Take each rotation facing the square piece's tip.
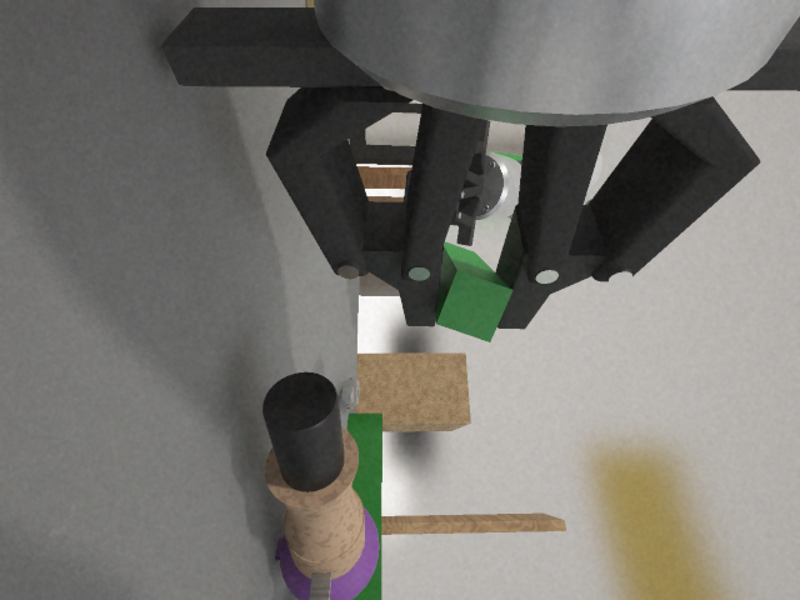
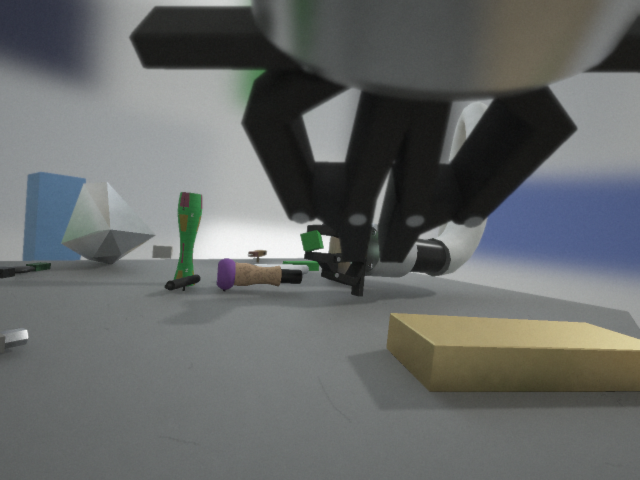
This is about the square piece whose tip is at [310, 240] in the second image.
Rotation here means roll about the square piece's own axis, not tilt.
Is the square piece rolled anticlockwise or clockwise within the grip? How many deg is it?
18° anticlockwise
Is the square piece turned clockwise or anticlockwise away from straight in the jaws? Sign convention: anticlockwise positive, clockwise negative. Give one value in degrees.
18
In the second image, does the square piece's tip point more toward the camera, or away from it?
Toward
